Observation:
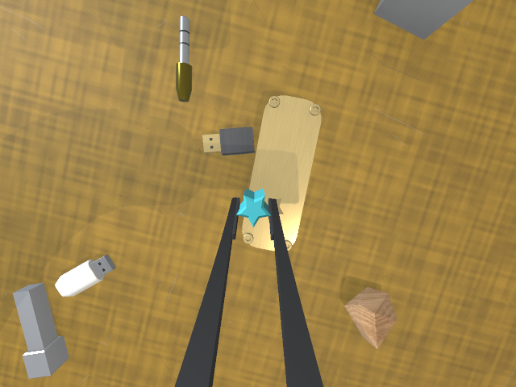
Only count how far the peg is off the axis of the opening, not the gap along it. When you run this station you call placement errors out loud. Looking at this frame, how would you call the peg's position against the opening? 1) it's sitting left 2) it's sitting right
1

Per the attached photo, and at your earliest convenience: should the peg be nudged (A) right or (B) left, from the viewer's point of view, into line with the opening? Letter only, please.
A

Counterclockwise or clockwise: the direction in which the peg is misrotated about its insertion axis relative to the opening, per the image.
counterclockwise

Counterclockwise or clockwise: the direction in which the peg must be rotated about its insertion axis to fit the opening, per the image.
clockwise

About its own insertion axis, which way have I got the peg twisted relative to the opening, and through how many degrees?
Counterclockwise, through 9 degrees.

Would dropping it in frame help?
Yes
